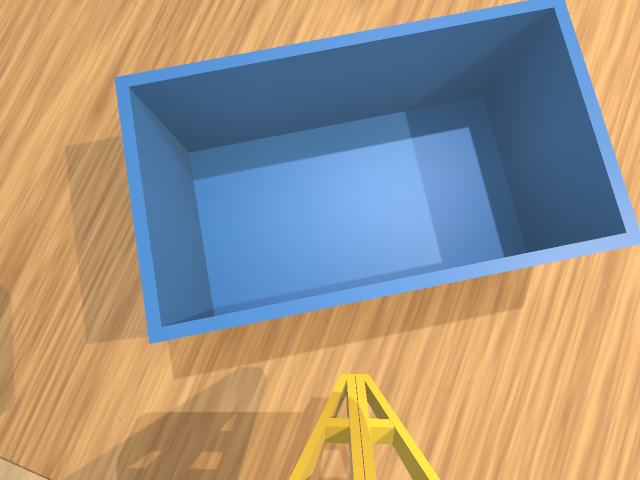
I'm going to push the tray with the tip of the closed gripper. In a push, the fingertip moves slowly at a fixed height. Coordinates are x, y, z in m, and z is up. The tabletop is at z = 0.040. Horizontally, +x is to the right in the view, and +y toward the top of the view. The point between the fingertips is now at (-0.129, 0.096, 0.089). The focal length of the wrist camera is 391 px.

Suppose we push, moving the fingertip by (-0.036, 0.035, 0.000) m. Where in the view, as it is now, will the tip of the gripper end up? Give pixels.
(237, 262)

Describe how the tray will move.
It slides, and turns clockwise by about 15° (seen from above).

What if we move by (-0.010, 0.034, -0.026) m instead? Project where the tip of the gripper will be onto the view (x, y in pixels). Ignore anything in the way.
(320, 271)

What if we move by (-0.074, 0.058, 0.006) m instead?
(111, 185)

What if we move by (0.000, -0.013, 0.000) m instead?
(355, 428)
